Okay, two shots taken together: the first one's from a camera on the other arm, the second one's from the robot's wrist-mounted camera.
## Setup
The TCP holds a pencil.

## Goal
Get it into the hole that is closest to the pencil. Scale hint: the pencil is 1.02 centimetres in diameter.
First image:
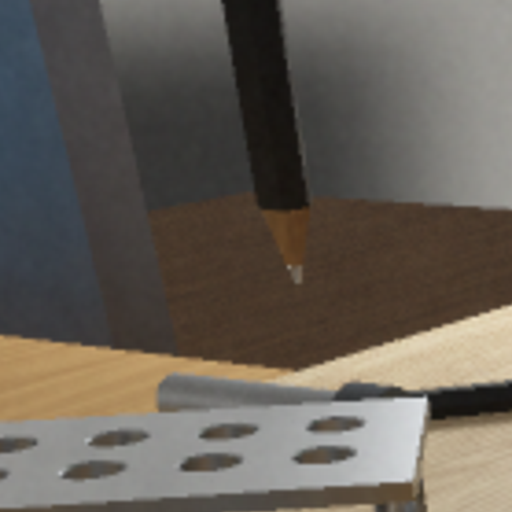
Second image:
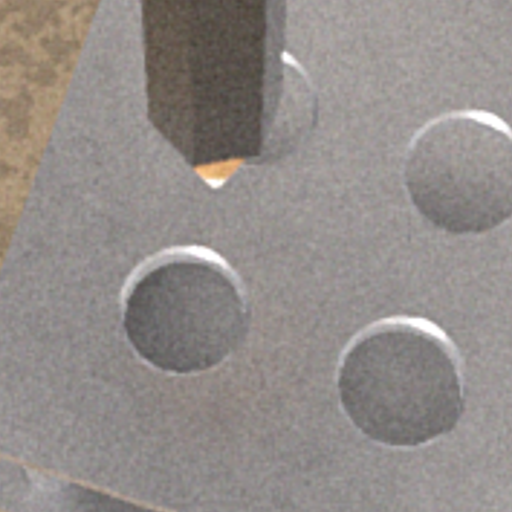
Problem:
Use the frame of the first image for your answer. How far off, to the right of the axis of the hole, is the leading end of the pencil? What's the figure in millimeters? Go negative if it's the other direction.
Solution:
-2.2

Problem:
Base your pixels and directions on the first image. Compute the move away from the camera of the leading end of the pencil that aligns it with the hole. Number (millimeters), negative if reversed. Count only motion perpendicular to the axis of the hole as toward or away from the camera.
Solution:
4.8

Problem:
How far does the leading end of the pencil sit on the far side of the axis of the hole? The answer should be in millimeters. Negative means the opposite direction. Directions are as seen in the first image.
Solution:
-4.8

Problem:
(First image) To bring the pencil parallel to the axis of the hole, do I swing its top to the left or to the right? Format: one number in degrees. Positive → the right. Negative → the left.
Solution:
-1

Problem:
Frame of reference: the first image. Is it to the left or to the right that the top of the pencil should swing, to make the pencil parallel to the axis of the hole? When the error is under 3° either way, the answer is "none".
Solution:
none

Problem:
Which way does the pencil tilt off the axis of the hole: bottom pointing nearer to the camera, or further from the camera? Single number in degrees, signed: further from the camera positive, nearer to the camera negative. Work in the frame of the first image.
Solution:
7

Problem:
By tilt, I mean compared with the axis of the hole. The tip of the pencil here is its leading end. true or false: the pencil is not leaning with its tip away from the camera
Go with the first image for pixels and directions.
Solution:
false

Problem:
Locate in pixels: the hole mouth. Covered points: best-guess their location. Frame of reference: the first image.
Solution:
[335, 424]

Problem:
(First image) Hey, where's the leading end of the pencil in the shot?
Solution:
[297, 283]

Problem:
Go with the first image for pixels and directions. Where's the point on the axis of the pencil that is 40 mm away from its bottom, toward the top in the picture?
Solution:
[258, 43]

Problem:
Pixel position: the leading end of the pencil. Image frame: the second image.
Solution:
[215, 180]

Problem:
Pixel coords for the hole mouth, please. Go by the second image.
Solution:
[183, 311]

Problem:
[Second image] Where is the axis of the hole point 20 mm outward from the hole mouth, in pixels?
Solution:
[179, 256]

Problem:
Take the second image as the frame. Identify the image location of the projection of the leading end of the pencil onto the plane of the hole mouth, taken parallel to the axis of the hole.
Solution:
[217, 264]

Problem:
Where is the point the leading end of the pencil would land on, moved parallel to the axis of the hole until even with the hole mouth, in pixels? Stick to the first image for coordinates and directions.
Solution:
[324, 432]
